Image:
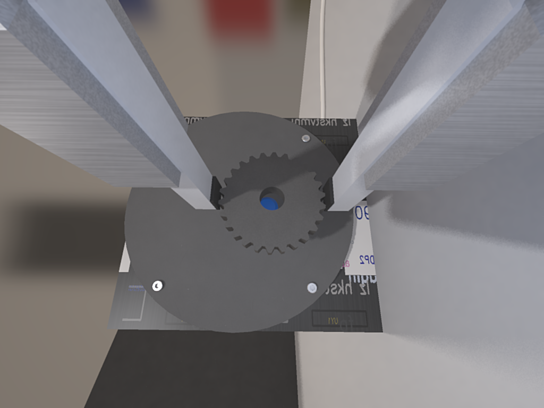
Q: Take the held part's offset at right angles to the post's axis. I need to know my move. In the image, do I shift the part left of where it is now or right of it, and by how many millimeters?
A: Left of it, 3 mm
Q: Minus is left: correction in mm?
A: -3 mm
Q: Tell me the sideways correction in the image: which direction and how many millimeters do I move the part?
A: Left, 3 mm
